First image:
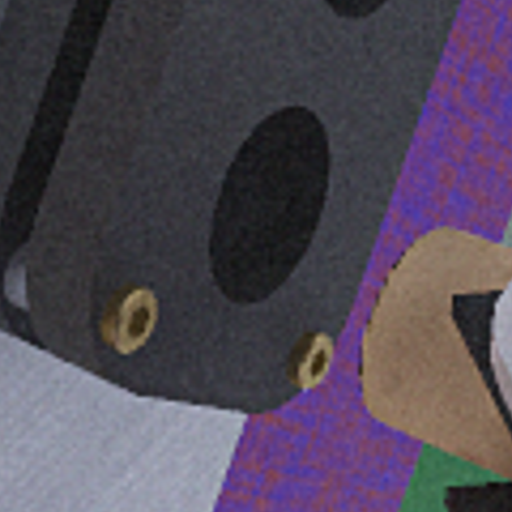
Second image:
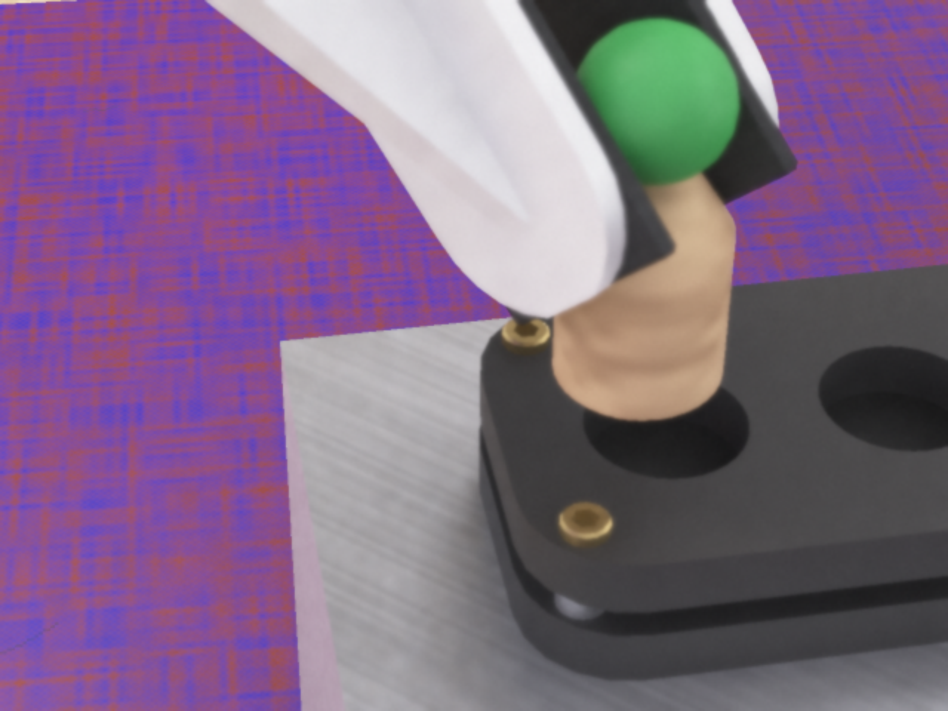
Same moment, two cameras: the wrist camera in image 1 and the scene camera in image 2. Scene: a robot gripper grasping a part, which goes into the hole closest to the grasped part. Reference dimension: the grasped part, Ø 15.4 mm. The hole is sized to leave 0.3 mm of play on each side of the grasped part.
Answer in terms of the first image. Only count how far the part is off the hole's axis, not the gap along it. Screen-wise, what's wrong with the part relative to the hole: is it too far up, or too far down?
It's too far down on the screen.
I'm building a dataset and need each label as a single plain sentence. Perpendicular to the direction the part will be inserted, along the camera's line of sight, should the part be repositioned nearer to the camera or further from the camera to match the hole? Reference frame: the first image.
It should be repositioned nearer to the camera.
